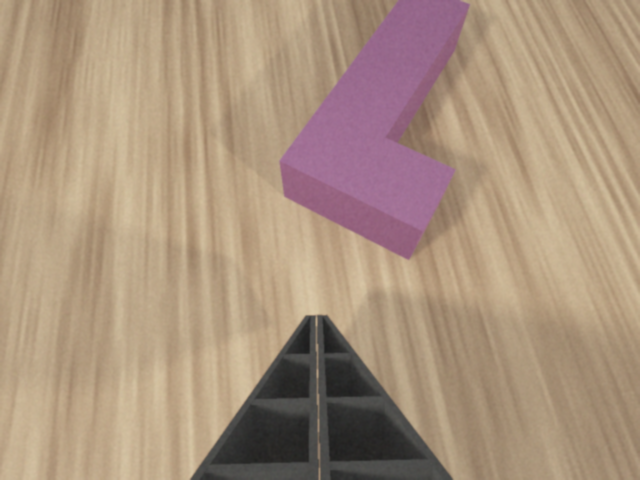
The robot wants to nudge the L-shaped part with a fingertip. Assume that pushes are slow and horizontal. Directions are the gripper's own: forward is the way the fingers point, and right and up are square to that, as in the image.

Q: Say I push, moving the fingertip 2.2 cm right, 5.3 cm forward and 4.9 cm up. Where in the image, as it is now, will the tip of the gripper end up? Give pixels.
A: (371, 144)

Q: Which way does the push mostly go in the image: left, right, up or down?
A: up

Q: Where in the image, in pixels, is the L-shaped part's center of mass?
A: (383, 116)

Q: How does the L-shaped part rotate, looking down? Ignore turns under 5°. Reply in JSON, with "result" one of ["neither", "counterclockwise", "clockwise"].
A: {"result": "neither"}
